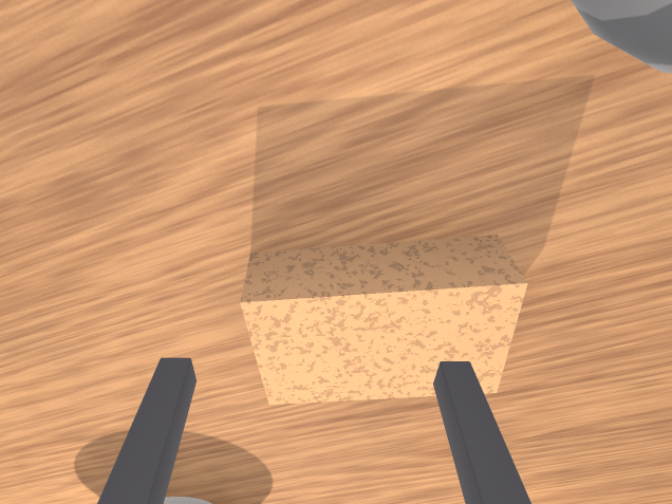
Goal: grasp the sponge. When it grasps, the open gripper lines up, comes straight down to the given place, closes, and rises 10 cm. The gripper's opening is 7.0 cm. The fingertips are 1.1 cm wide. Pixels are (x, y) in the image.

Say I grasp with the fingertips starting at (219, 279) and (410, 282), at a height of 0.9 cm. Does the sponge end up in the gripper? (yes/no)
no
